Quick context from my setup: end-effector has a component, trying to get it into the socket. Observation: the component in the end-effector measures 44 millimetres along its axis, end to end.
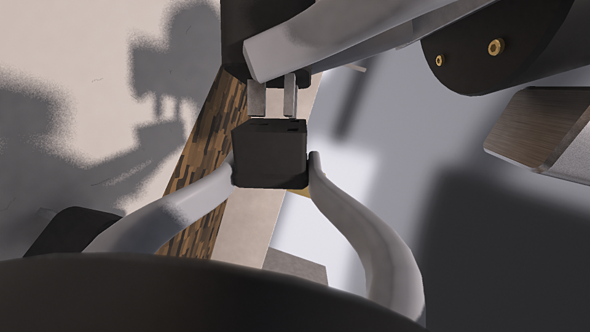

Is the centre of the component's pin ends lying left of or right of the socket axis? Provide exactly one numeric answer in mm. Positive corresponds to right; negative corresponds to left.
-1
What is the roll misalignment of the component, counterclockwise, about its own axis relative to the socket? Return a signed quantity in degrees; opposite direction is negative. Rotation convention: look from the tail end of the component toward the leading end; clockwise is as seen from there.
-2
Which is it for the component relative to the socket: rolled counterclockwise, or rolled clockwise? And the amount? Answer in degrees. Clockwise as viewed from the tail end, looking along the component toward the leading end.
Clockwise, 2 degrees
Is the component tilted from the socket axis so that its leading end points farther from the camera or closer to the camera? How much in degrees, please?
Closer, 11 degrees
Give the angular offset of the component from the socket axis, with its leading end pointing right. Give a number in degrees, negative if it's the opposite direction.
-3
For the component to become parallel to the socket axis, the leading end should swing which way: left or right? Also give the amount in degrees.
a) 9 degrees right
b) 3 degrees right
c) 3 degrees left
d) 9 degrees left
b
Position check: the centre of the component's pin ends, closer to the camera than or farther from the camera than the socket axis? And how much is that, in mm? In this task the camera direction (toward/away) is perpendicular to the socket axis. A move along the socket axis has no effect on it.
Unclear from this view: somewhere between 3 mm closer and 9 mm farther. A closer look or another angle would help.
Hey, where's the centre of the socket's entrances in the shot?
(274, 124)
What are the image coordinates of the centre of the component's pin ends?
(271, 117)
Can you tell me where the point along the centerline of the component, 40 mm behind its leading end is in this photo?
(273, 26)
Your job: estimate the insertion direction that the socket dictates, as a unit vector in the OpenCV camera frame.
[-0.01, 0.92, 0.38]
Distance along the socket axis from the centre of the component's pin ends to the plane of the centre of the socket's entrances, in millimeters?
3 mm
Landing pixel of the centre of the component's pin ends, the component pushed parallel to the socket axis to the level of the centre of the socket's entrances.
(271, 123)
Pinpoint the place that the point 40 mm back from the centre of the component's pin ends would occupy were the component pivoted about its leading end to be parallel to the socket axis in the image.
(268, 18)
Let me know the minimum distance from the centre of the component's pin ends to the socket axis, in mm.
2 mm
